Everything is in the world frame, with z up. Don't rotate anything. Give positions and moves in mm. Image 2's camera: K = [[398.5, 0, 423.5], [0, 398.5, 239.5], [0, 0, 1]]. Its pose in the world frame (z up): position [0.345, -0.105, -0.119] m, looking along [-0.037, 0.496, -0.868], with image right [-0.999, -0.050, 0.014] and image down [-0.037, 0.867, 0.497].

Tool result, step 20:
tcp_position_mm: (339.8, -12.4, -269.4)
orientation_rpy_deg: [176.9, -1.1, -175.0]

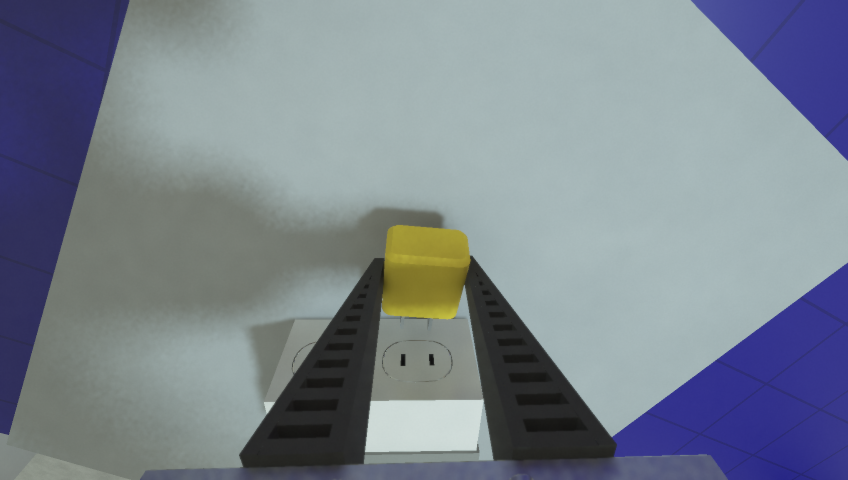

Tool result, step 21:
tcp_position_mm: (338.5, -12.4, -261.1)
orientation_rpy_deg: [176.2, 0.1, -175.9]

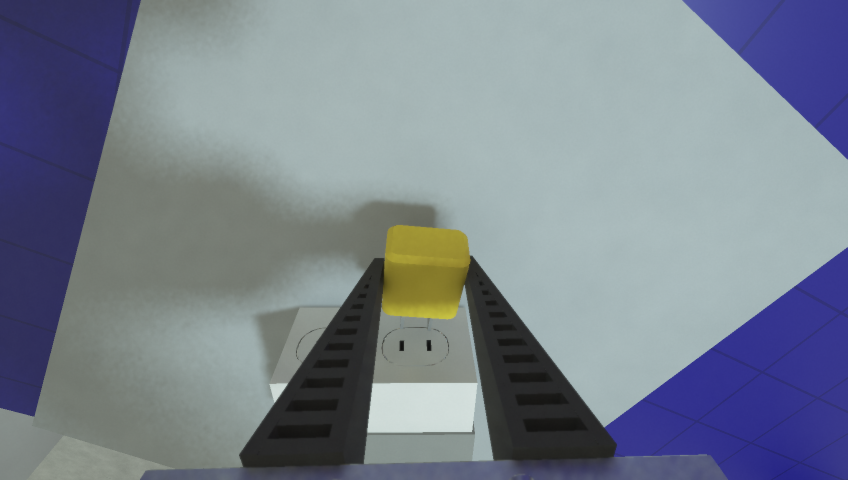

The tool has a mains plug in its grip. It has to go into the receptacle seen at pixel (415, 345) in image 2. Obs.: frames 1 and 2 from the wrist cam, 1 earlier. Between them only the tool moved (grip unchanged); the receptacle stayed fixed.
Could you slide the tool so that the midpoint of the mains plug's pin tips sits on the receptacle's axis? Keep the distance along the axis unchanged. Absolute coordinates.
(338.5, -12.4, -256.3)
